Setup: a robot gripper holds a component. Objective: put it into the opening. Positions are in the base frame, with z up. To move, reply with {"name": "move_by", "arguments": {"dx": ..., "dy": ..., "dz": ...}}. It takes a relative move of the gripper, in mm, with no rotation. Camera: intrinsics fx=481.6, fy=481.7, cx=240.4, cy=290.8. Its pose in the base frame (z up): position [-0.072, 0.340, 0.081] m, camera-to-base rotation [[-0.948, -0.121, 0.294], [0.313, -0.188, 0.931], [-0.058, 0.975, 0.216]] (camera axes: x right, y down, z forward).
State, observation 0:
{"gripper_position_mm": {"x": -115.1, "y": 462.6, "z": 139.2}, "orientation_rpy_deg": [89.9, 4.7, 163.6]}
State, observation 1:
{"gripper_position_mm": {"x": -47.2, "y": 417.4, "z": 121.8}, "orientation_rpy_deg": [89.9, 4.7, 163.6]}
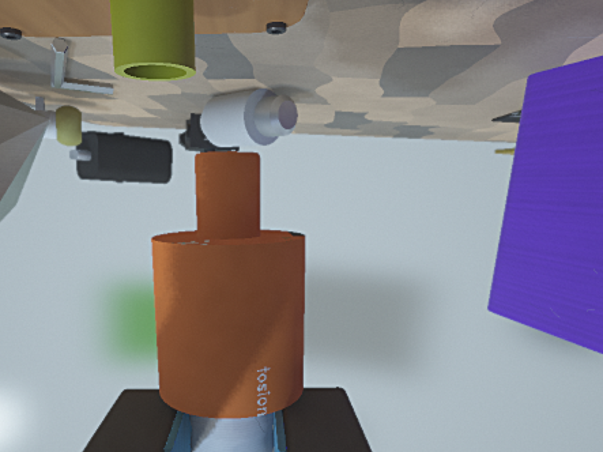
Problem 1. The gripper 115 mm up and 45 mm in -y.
{"name": "move_by", "arguments": {"dx": 0.0, "dy": -45.0, "dz": 115.0}}
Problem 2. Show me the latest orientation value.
[89.9, 4.7, 163.6]
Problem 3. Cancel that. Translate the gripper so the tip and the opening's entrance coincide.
{"name": "move_by", "arguments": {"dx": 15.4, "dy": 5.0, "dz": -13.0}}
